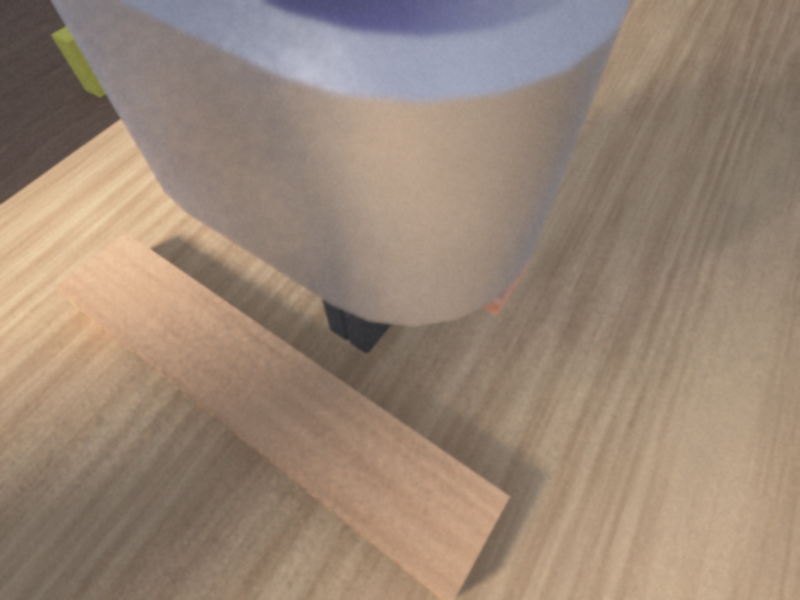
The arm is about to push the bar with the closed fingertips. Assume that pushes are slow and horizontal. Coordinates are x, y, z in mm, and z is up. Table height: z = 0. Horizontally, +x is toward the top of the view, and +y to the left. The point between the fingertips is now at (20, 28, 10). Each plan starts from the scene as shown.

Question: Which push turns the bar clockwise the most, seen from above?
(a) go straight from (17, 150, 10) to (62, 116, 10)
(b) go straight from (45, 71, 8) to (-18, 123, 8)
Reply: (a)

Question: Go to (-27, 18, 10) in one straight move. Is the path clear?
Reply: No

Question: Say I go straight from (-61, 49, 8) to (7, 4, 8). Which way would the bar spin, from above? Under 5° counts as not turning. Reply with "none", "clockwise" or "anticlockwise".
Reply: anticlockwise

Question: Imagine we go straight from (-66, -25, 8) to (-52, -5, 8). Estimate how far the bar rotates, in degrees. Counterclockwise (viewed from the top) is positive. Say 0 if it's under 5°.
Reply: 0

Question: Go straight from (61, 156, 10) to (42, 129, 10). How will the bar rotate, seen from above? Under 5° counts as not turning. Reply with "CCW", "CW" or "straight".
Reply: straight
